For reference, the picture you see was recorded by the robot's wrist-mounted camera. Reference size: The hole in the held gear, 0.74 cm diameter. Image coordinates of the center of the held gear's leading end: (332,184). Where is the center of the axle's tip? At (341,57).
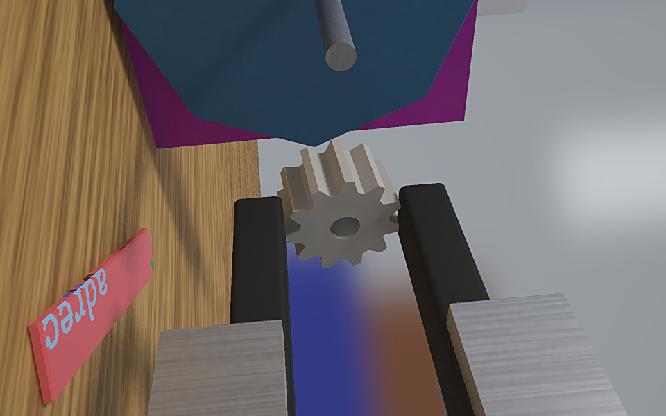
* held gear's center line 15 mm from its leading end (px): (343,223)
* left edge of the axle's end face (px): (325,60)
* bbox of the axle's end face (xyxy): [325, 42, 356, 71]
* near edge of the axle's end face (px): (338,42)
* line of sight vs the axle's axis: 27°
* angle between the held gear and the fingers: 6°
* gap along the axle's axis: 1.7 mm
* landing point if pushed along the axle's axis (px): (331,180)
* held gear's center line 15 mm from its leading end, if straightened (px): (338,221)
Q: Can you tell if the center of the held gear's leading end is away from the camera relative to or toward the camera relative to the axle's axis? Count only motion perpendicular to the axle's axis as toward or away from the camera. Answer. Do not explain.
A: away
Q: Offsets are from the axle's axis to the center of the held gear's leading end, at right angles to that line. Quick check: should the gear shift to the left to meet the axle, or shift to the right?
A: It should shift to the right.
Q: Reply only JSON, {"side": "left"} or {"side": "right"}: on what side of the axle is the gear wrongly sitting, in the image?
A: {"side": "left"}
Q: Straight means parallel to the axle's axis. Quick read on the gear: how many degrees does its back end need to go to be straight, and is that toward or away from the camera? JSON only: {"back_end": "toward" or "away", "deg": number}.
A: {"back_end": "toward", "deg": 4}
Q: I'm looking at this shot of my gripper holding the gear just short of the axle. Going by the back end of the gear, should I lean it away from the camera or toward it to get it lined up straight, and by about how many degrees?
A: Toward the camera, 4°
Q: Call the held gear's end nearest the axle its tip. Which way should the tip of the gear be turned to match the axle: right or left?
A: Right
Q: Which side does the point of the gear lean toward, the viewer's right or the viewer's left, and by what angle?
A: The viewer's left, 5°
